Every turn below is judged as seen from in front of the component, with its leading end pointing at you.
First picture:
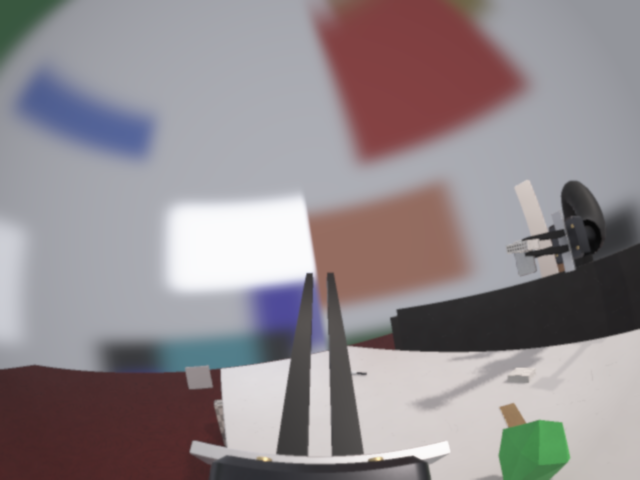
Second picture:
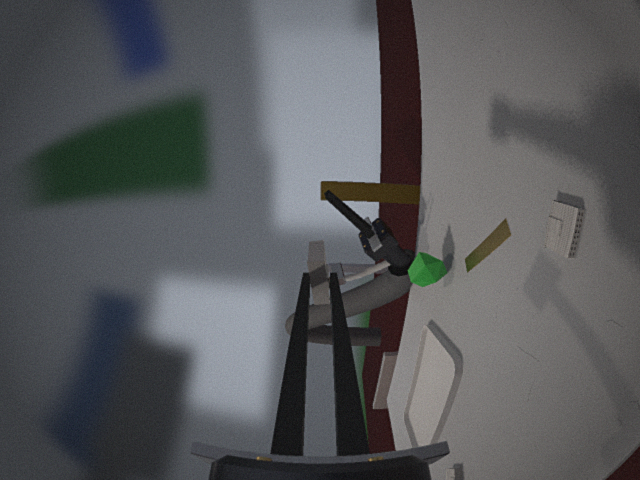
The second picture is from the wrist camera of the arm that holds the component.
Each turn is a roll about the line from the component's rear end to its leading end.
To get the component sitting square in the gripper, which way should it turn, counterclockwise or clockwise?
Counterclockwise
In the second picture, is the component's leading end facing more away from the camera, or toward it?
Away
